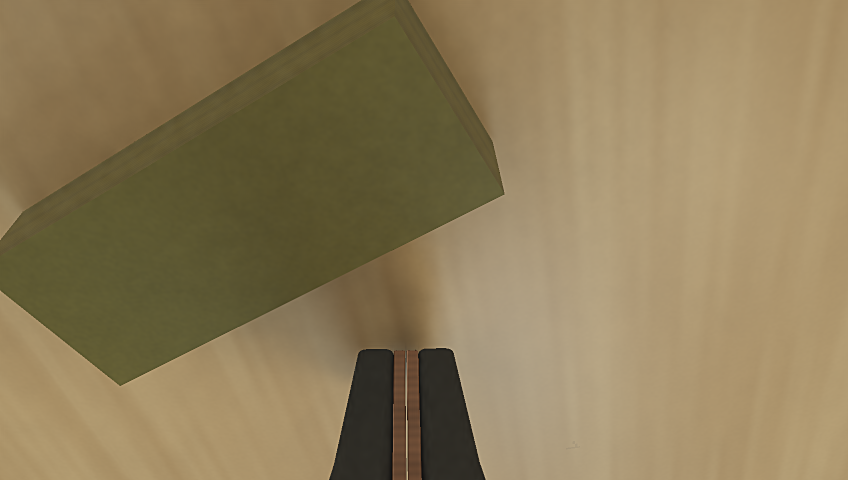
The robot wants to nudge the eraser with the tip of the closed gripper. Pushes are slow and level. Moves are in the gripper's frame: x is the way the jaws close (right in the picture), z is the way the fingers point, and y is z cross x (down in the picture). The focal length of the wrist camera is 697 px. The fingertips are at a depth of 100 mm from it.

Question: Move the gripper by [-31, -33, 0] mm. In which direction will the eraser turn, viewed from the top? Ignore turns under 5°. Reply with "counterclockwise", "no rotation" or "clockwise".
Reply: clockwise

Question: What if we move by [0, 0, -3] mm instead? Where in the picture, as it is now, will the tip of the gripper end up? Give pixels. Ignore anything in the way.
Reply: [408, 411]

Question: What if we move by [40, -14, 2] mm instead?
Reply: [698, 305]
